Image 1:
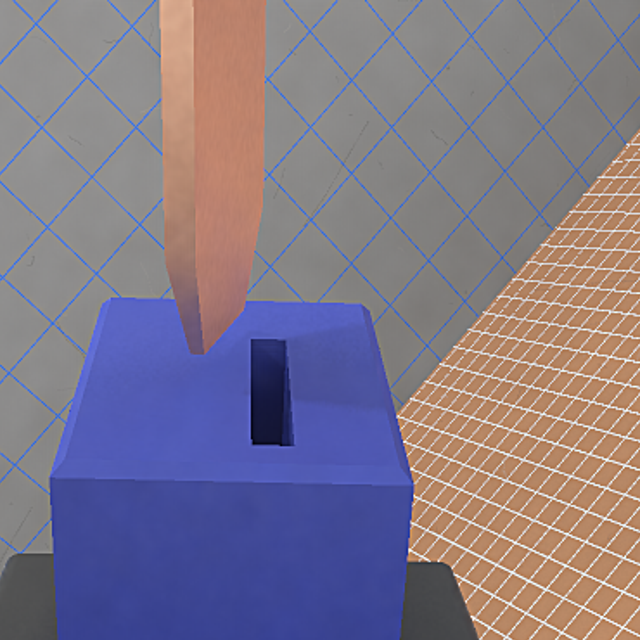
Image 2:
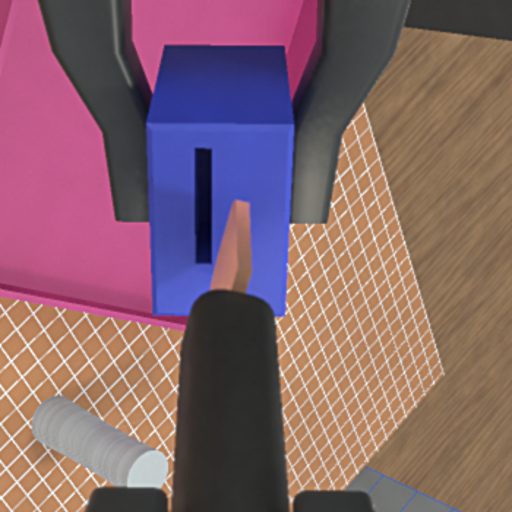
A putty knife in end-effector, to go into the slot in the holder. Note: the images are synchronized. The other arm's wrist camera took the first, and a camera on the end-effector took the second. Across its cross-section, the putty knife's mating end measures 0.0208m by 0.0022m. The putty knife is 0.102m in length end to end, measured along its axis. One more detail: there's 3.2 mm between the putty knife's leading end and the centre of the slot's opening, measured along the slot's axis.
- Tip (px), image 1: (218, 330)
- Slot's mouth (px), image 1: (270, 387)
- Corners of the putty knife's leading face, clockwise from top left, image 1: (231, 308), (244, 309), (204, 355), (190, 353)
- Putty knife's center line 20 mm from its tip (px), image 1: (218, 66)
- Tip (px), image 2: (226, 235)
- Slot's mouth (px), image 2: (203, 208)
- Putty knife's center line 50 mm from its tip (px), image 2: (227, 396)
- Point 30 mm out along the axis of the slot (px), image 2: (197, 283)
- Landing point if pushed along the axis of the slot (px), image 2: (226, 228)
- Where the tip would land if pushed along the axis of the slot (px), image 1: (217, 368)
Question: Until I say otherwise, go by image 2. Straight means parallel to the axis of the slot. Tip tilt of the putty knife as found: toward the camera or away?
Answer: As found, the tip is tilted 3° toward the camera.
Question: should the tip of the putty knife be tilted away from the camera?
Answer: yes
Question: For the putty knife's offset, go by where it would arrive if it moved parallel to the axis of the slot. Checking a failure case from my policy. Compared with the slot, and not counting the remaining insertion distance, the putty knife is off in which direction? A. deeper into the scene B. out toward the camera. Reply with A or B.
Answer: A
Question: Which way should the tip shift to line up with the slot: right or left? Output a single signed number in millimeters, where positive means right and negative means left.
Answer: -4.4
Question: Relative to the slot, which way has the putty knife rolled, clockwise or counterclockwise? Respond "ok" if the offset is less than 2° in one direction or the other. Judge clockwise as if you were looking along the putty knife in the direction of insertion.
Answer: Clockwise
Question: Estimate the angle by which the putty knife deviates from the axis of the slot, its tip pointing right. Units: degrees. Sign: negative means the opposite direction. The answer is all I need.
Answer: -1
